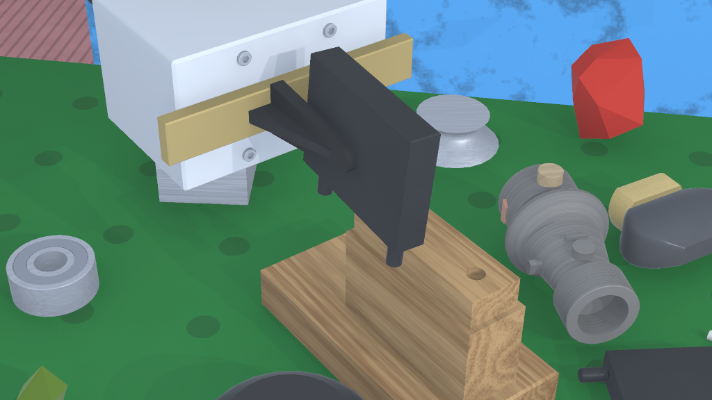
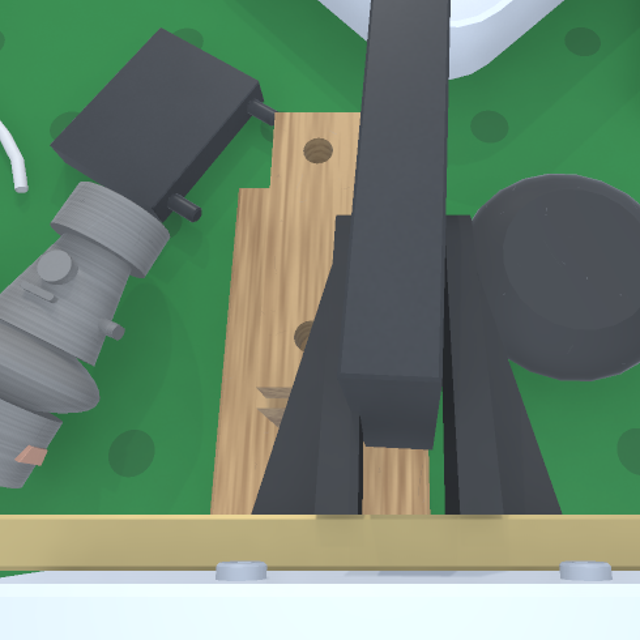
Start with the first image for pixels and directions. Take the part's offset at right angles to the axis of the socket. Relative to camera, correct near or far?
Near
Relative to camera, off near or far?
Far
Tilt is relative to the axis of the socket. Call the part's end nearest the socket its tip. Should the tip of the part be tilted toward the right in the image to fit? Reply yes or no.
yes
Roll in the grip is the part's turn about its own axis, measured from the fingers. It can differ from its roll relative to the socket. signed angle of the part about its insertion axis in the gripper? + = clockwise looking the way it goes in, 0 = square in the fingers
+3°
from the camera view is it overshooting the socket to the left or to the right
to the left
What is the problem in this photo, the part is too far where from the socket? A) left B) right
A
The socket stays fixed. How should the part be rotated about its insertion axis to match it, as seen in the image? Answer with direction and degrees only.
counterclockwise 3 degrees
